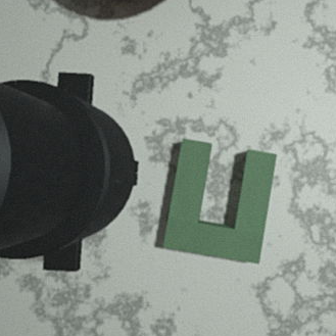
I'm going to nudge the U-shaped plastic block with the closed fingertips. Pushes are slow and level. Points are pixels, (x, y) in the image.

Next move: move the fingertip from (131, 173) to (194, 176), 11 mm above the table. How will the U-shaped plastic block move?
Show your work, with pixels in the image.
In the image, it goes mostly right.
The center of mass is at (219, 205).
The push's line passes above the center of mass.
Pushing right, above the center of mass, turns it clockwise.
Answer: It slides, and turns clockwise by about 10° (seen from above).
